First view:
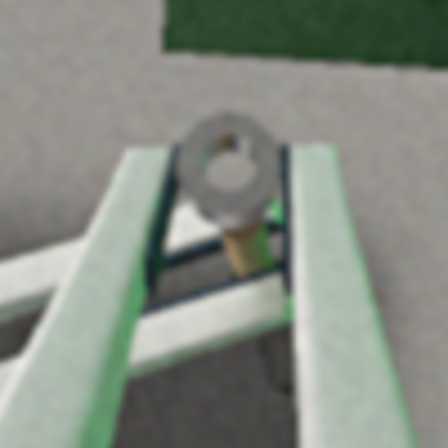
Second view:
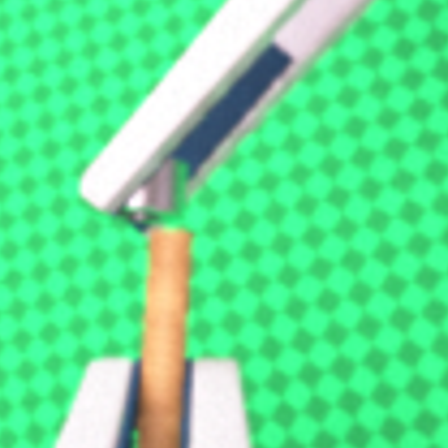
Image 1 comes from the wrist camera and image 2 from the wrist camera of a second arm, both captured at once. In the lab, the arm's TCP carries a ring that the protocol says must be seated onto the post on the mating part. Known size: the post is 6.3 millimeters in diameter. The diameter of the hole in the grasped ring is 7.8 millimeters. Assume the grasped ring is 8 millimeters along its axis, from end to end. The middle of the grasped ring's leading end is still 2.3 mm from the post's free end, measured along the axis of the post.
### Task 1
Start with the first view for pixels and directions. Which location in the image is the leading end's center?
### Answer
x=231, y=178

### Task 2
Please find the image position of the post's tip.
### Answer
x=240, y=219

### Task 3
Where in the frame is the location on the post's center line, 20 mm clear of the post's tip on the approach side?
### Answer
x=227, y=177

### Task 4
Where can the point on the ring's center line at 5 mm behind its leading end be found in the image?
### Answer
x=229, y=168

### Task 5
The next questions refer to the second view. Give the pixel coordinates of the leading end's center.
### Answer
x=136, y=215

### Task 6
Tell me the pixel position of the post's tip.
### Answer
x=171, y=232

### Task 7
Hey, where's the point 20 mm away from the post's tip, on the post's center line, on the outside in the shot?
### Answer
x=179, y=101

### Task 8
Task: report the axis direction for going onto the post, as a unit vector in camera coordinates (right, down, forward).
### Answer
[-0.05, 0.99, -0.16]

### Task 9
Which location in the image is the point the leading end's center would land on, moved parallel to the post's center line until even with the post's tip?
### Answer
x=135, y=230

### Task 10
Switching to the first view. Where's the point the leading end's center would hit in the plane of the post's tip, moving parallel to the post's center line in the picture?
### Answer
x=232, y=183

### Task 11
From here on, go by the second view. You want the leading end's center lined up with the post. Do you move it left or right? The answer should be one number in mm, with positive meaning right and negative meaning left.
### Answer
+5.4

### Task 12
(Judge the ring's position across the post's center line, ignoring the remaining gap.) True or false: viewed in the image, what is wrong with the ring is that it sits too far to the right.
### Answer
False

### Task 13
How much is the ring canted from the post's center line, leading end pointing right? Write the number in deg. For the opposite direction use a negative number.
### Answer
-2

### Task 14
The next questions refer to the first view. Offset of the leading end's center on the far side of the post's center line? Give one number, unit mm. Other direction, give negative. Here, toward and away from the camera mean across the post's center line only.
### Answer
+5.4

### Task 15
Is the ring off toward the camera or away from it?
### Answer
away
